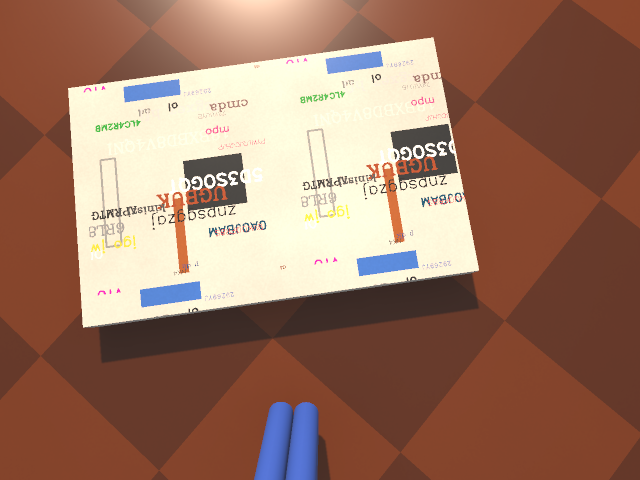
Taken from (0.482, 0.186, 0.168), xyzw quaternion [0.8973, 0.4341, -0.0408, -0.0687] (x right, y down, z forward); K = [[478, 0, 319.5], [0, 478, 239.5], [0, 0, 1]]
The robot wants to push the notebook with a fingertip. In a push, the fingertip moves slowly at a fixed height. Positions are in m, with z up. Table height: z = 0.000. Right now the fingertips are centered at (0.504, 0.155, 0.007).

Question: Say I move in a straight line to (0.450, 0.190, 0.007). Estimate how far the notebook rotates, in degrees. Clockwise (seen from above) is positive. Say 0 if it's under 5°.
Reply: 0
